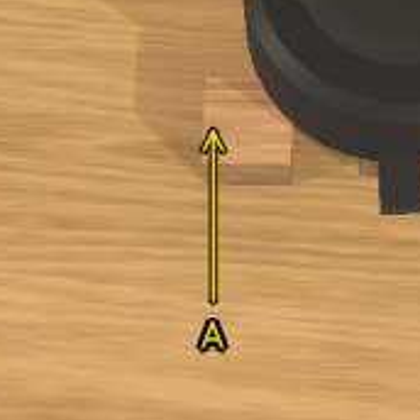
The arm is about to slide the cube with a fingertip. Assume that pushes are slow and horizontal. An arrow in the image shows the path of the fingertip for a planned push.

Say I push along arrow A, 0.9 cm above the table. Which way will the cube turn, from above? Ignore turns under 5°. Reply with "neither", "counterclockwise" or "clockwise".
clockwise
